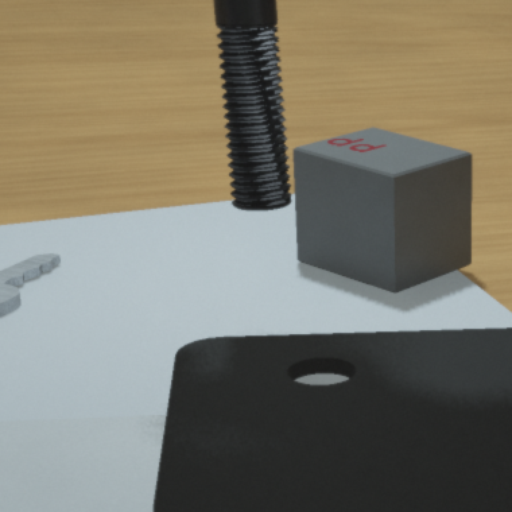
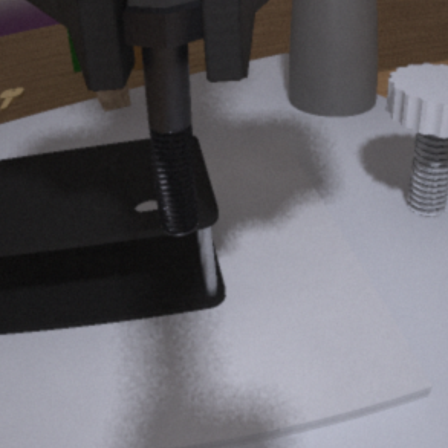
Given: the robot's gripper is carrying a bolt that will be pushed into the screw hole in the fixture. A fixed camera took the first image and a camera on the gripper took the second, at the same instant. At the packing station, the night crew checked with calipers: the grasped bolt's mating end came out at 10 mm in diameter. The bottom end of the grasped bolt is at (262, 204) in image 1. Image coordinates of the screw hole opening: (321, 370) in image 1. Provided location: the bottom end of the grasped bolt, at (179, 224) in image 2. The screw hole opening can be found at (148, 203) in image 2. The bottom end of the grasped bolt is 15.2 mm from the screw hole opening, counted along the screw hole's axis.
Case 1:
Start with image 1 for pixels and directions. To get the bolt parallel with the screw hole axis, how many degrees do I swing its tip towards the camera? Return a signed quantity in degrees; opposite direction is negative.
-4
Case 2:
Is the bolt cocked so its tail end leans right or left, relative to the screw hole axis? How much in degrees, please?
left, 2°
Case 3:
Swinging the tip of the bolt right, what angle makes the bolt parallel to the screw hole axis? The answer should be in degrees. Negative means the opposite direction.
-2
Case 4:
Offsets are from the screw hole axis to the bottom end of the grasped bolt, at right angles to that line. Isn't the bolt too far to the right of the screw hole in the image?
No
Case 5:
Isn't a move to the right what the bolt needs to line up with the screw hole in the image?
Yes
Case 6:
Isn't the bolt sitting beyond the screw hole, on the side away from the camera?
Yes
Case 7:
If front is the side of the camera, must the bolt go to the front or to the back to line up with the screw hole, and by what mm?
To the front, 34.9 mm.
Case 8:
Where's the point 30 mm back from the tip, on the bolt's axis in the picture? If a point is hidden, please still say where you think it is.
(246, 19)
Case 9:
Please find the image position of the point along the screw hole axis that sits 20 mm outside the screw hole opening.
(317, 245)
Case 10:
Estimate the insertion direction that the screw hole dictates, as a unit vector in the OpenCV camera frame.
[-0.05, 0.91, 0.41]
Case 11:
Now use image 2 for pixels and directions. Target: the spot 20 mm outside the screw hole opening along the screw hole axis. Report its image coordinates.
(139, 148)
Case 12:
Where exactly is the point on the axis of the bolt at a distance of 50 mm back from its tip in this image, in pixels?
(163, 33)
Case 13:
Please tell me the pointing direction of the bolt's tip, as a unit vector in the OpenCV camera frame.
[-0.01, 0.84, 0.54]
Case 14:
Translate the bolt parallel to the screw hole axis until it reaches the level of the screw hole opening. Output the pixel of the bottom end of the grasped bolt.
(185, 269)
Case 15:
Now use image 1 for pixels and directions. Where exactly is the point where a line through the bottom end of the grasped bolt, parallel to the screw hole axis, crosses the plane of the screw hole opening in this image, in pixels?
(266, 290)
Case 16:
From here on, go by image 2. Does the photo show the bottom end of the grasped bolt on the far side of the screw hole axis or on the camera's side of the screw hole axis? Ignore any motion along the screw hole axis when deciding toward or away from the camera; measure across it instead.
camera's side
